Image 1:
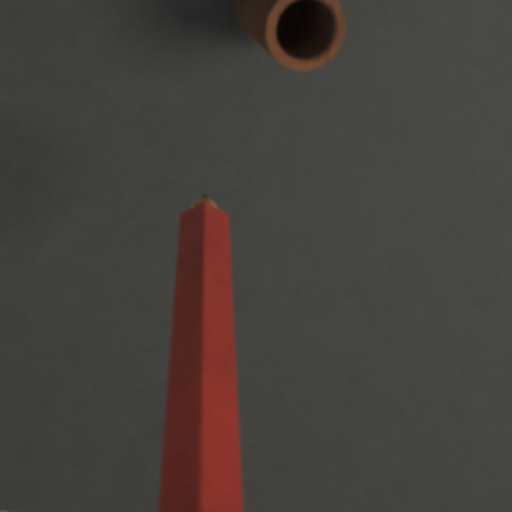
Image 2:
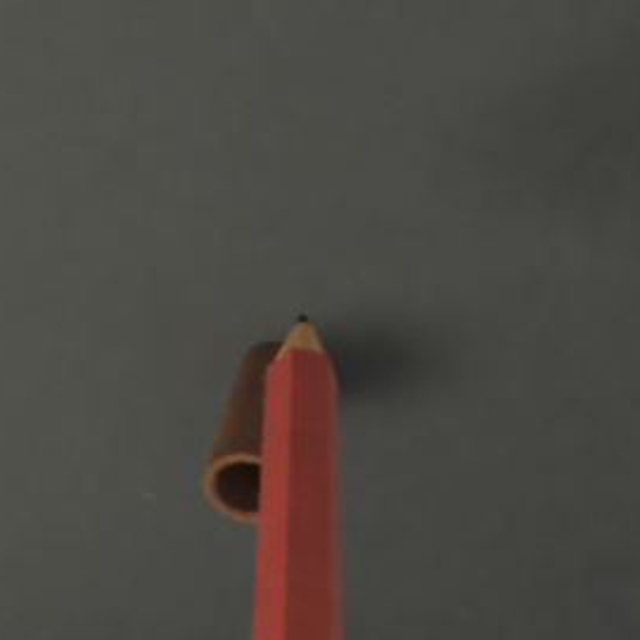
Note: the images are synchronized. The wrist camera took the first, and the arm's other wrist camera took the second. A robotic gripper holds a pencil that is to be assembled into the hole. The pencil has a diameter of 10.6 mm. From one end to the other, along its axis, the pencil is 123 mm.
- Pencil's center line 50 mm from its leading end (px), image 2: (299, 525)
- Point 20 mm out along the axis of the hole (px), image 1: (335, 49)
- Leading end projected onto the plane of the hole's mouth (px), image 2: (303, 316)
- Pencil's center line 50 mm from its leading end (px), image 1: (203, 308)
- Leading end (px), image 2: (302, 317)
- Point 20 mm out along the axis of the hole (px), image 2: (225, 571)
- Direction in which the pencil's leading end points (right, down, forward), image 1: [0.02, -0.43, 0.90]
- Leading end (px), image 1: (204, 197)
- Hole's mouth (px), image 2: (248, 489)
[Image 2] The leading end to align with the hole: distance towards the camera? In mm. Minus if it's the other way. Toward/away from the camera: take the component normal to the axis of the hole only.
-38.5
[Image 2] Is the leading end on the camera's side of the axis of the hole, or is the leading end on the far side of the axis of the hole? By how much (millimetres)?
Camera's side, 38.5 mm
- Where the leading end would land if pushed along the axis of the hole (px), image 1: (204, 196)
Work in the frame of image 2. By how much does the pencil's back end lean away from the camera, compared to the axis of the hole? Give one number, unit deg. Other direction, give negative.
-6
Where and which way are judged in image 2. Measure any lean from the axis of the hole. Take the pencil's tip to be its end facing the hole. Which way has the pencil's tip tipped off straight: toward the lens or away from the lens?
Away from the lens, by 6°.
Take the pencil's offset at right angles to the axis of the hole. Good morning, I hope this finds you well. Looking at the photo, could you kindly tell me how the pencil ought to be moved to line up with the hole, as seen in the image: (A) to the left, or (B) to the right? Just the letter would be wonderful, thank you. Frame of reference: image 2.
A
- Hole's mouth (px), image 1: (306, 29)
